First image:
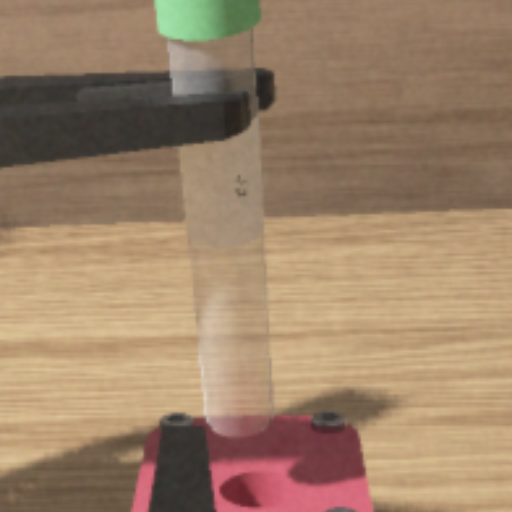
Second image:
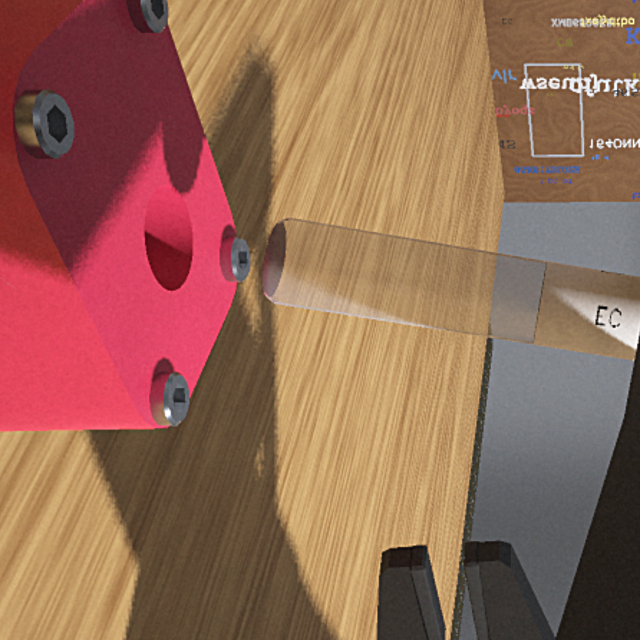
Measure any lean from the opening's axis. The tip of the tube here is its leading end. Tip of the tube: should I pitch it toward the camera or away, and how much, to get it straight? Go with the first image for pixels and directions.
Toward, 11.2°
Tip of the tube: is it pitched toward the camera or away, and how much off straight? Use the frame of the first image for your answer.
Away, 11.2°
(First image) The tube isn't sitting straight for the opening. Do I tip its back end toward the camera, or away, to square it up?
Away
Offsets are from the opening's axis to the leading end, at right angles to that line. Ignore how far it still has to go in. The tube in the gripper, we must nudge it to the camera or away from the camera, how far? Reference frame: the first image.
Away from the camera, 1 mm.
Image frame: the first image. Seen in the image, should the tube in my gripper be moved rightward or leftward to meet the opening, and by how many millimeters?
Rightward, 3 mm
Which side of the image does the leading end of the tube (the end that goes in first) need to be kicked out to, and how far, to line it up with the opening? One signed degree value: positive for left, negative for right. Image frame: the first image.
2.7°
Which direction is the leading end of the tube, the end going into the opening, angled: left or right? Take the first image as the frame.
right
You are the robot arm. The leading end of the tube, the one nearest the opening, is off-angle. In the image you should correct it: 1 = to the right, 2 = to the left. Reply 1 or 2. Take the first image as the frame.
2
